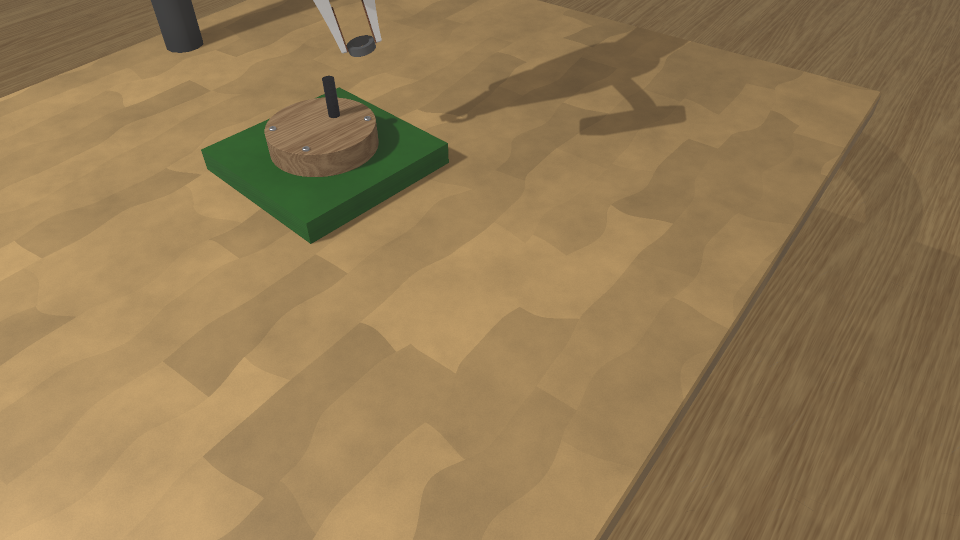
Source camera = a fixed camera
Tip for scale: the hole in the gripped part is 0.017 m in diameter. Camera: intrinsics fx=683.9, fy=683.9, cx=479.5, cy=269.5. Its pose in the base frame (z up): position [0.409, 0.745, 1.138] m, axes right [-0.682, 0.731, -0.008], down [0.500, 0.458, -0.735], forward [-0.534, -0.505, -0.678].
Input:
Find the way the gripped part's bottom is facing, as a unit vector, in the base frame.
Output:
[-0.16, 0.10, -0.98]

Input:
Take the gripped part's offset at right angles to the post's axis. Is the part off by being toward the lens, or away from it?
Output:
Away from the lens, 19 mm.

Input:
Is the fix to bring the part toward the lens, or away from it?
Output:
Toward the lens, 19 mm.

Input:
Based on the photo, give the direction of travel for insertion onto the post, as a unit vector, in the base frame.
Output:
[0.00, 0.00, -1.00]

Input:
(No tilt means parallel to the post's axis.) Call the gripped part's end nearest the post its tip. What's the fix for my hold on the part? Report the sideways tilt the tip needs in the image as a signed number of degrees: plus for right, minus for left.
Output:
-11°

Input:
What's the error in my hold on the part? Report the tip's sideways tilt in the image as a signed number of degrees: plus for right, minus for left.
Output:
11°

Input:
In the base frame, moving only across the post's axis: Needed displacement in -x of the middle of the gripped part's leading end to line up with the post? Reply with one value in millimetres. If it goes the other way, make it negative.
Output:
-39

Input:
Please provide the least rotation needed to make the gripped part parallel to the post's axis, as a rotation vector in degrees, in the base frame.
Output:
[-6, -9, 0]
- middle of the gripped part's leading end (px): [362, 49]
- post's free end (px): [328, 78]
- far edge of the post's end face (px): [327, 75]
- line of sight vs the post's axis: 64°
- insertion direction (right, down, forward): [0.01, 0.74, 0.68]
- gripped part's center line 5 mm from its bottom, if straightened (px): [362, 44]
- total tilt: 11°
